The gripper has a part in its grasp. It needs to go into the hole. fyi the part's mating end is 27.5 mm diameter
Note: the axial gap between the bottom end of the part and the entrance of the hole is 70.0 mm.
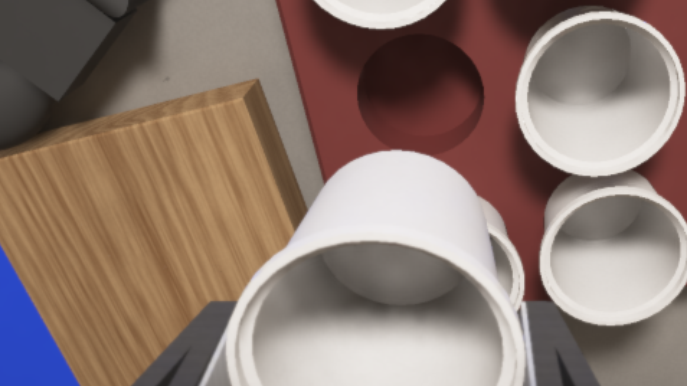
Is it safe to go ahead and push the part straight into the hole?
Yes. It's lined up and straight, so push it straight in.
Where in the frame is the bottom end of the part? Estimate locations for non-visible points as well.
(399, 232)
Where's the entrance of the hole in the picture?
(420, 97)
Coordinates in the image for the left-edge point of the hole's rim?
(357, 86)
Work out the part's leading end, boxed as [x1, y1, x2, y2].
[312, 150, 486, 307]
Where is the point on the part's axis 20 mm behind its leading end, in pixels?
(387, 298)
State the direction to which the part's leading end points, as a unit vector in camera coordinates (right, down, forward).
[-0.01, -0.42, 0.91]
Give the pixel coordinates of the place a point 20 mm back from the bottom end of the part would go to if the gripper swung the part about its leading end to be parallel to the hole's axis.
(388, 299)
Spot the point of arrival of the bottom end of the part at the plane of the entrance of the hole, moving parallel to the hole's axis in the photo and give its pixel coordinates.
(420, 96)
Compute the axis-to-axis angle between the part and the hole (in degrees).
1
